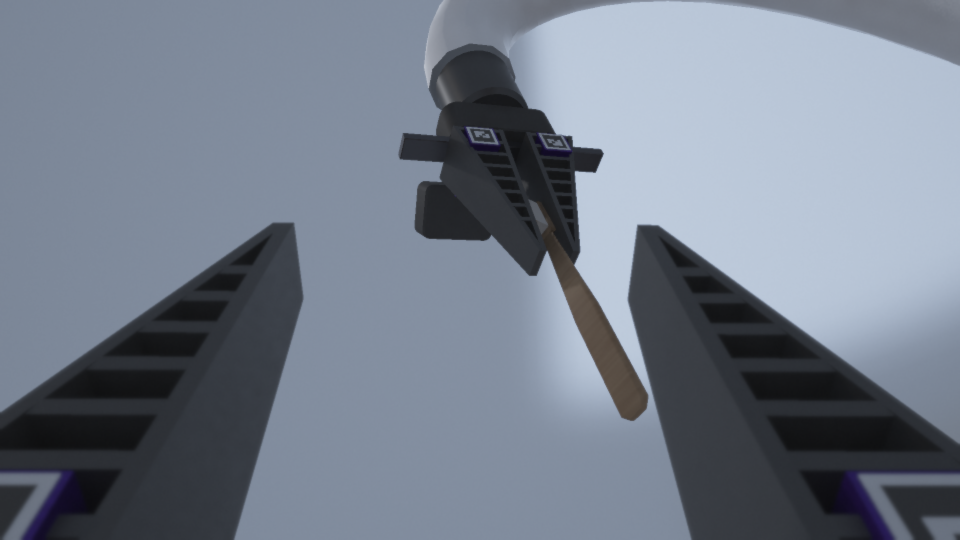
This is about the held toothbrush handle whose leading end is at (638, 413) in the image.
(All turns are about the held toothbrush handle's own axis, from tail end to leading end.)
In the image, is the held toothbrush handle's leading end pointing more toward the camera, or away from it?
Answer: toward
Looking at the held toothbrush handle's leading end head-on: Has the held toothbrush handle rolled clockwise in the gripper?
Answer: yes
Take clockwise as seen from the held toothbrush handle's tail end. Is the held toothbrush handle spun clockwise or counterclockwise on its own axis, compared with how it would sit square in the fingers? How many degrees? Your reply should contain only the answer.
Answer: counterclockwise, 21 degrees
